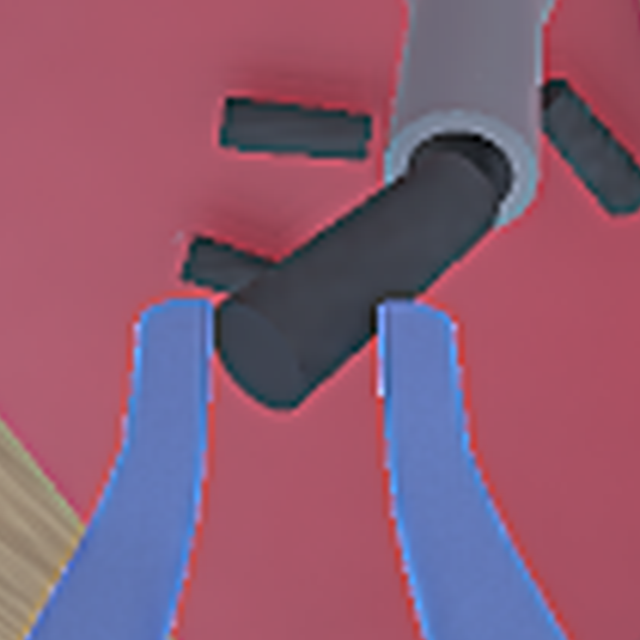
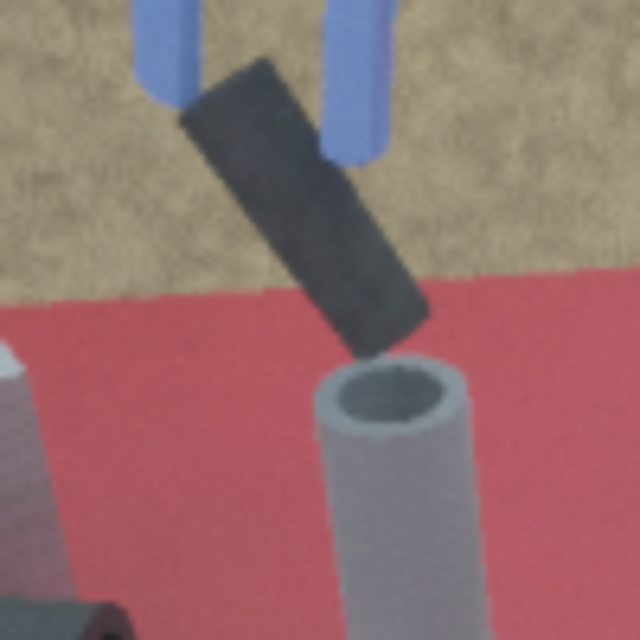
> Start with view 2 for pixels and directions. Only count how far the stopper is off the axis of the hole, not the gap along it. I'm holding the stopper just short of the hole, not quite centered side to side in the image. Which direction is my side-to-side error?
Rightward.
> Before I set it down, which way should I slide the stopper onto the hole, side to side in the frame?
Left
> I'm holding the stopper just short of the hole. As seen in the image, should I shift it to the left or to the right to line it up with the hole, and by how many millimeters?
To the left, 1.2 mm
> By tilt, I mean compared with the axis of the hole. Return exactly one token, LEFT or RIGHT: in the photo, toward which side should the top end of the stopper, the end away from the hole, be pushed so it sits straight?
RIGHT
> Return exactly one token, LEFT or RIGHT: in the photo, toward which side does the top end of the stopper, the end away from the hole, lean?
LEFT
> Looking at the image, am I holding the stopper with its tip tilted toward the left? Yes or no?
No
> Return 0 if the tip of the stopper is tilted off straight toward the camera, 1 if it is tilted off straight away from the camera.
0
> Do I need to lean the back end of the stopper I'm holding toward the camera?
Yes.
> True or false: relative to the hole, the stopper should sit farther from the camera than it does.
False
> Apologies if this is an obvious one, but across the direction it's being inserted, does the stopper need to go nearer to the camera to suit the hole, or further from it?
nearer
